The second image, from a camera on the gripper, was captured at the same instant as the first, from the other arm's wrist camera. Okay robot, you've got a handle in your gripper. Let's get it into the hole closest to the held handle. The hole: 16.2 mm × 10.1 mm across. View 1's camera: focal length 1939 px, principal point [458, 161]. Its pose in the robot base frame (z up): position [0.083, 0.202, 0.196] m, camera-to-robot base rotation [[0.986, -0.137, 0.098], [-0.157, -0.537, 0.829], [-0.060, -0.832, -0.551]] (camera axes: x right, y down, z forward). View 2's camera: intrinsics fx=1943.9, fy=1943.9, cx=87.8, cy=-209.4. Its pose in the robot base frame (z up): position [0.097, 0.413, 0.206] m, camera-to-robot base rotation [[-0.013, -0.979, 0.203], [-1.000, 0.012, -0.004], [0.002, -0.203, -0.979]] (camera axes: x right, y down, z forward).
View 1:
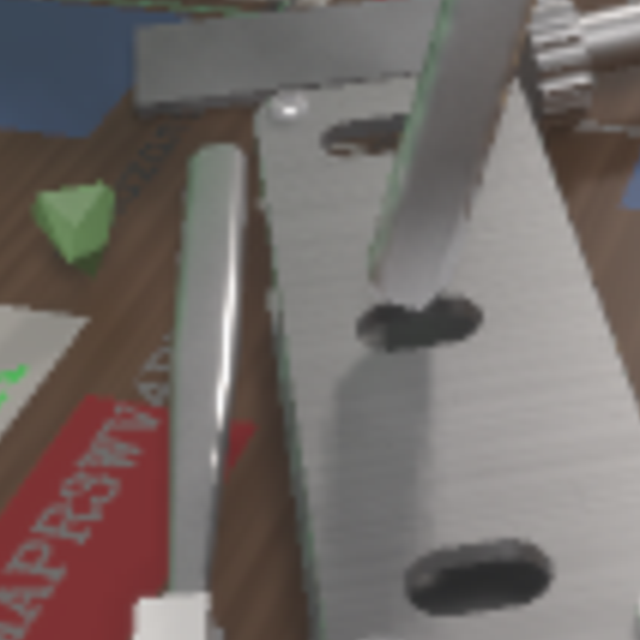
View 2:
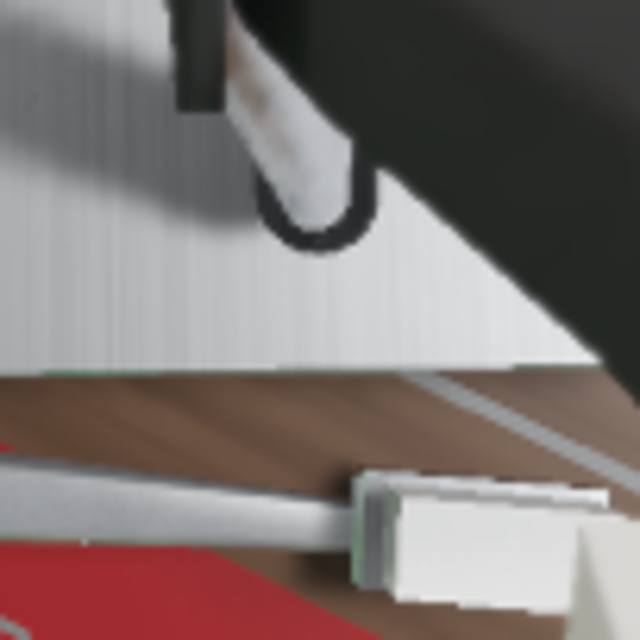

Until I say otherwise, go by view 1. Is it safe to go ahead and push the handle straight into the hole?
Not yet. Tilt the handle's back end 21° left and 21° closer to the camera, pivoting on its leading end. Twist it 4° counterclockwise, as seen from its back end. Move the handle 2.2 mm right. Then slide it straight in.
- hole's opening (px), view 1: [419, 322]
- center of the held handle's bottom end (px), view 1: [399, 301]
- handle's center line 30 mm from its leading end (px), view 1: [467, 75]
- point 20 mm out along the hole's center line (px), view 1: [407, 193]
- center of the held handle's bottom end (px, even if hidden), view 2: [328, 181]
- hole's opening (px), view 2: [316, 153]
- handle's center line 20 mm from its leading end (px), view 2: [269, 70]
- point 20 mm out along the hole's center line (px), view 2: [348, 148]
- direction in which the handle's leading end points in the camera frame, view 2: [0.31, 0.55, 0.77]
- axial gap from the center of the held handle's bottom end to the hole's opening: 4.1 mm
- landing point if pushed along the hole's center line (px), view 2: [322, 182]
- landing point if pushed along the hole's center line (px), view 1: [401, 327]
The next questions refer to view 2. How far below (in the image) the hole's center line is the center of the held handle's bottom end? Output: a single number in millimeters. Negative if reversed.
2.3
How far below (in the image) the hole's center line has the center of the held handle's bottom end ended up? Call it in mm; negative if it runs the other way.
2.3
